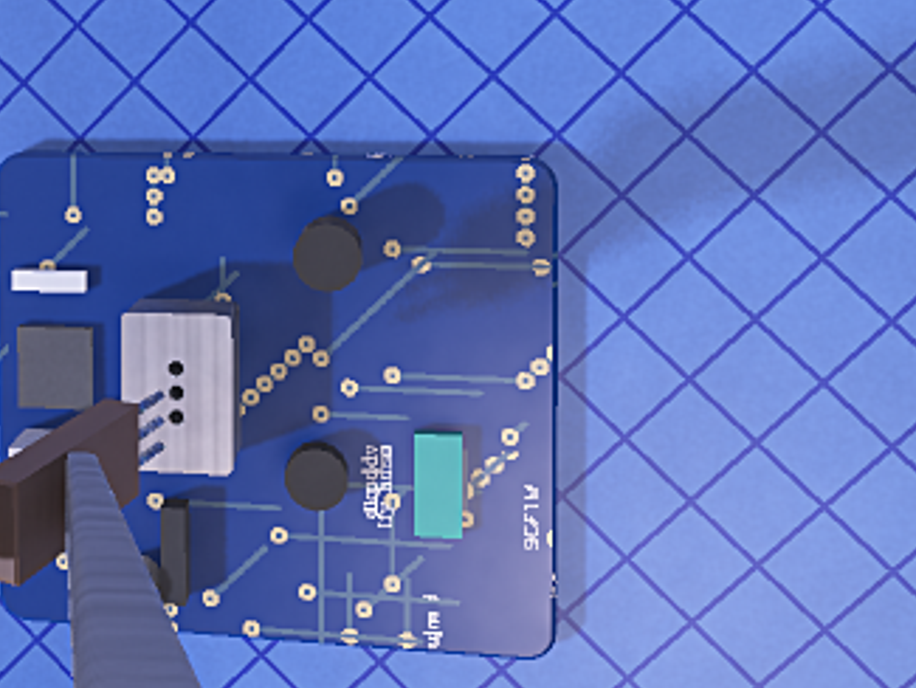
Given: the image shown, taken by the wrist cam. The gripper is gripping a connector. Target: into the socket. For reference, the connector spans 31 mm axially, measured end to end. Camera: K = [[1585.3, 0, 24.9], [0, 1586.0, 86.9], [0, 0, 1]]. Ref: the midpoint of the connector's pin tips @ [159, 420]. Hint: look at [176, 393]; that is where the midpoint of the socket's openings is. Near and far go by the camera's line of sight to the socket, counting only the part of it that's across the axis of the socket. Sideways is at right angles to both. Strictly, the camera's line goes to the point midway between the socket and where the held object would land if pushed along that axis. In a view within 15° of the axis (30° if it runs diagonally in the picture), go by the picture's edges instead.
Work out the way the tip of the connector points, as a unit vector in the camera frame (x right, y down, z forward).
[0.50, -0.11, 0.86]

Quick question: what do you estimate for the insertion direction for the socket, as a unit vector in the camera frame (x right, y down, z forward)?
[0.23, -0.04, 0.97]

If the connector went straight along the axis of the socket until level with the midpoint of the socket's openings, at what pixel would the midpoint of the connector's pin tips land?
[175, 393]

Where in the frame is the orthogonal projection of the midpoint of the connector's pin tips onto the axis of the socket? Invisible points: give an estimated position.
[160, 420]

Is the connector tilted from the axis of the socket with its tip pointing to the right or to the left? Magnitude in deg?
12° right

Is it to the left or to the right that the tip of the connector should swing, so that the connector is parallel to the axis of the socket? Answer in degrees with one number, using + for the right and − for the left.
-12

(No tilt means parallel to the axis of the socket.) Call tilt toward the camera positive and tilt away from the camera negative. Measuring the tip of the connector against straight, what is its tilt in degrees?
+12°
